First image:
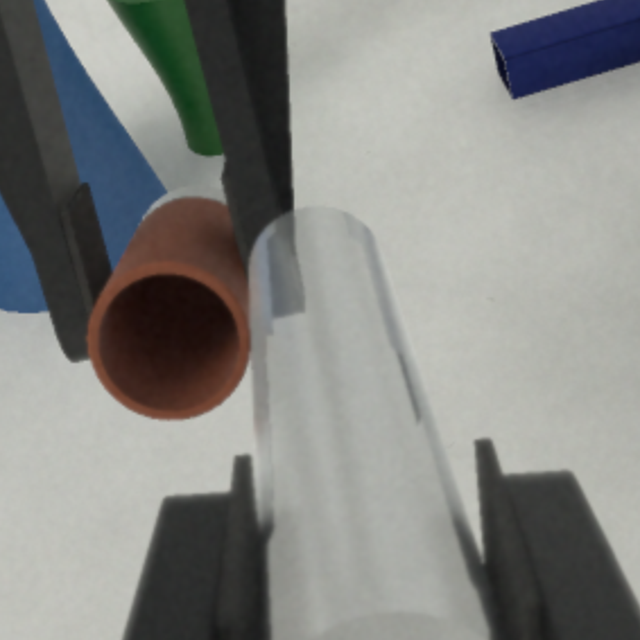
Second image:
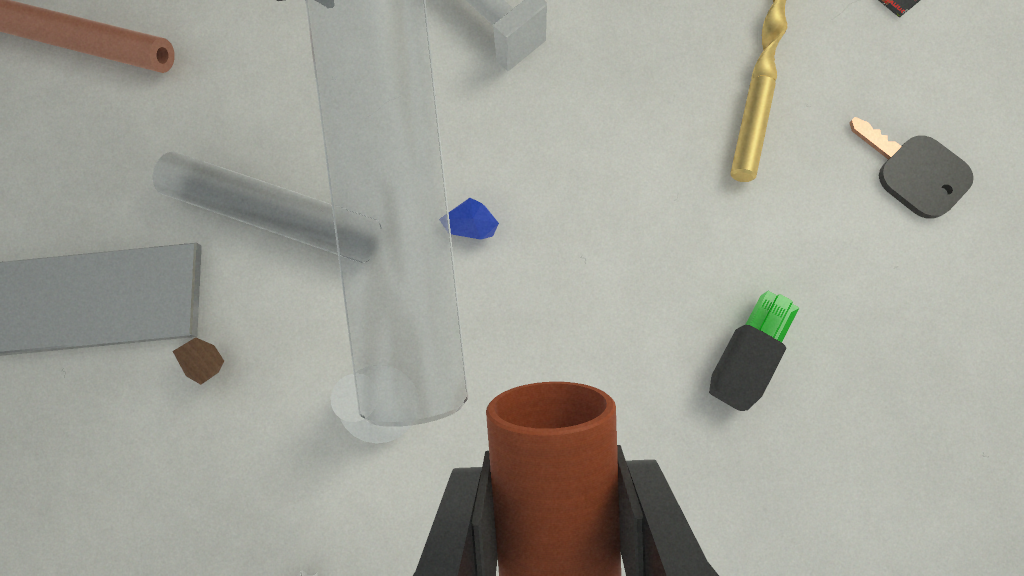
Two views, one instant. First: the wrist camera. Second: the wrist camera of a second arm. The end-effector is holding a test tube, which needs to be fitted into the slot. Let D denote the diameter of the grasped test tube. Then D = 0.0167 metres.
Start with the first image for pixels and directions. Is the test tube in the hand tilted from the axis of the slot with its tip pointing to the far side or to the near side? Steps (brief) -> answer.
If it were straight, the test tube would be seen about 15° from end-on
It's seen about 20° from end-on
Its tail end leans 20 - 15 = 5° to the far side, so its tip points to the near side
Answer: Near side
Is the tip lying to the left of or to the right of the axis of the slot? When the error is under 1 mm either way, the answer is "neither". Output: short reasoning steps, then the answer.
Tip at [316, 268], slot at [168, 342]
Gap along the axis ≈ 2.7 mm
Pushed straight in, it lands at [316, 262]
Its miss has a component of 131.3 px right
Scale that way ≈ 7.91 px/mm
Offset = 131.3 / 7.91 = 16.6 mm
Answer: Right
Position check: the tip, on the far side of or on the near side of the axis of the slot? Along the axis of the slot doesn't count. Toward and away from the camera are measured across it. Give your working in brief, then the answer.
The first image: tip at [316, 268], slot at [168, 342]
The second image: tip at [415, 409], slot at [550, 404]
Let g be the gap along the axis, d the offset away from the first image's camera, and s the offset to the right in the first image
s ≈ 16.6 mm
In the first image it looks -14.3 mm out along the axis: 0.33 g + 0.93 d - 0.13 s = -14.3
In the second image it looks 0.1 mm out along the axis: 0.92 g + 0.36 d + 0.16 s = 0.1
Solving: g = 2.7 mm, d = -14.0 mm
Answer: Near side
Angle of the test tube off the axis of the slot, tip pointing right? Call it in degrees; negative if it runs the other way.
-4
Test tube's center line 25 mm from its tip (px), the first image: [330, 350]
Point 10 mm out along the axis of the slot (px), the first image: [159, 369]
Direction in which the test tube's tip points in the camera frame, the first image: [0.01, -0.19, 0.98]
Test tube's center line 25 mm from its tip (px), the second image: [395, 247]
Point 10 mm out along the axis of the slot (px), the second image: [546, 345]
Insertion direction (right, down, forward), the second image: [0.07, 0.98, 0.20]
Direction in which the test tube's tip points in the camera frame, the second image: [0.10, 0.99, 0.10]
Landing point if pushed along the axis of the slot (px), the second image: [416, 425]
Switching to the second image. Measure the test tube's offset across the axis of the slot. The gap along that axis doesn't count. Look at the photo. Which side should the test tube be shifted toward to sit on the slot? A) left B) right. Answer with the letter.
B
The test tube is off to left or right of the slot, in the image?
Left
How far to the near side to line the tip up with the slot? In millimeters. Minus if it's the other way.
-3.6
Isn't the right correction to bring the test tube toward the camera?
No
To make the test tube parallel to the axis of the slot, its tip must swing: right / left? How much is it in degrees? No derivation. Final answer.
1 degree left
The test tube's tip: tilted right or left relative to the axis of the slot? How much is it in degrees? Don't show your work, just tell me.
1 degree right
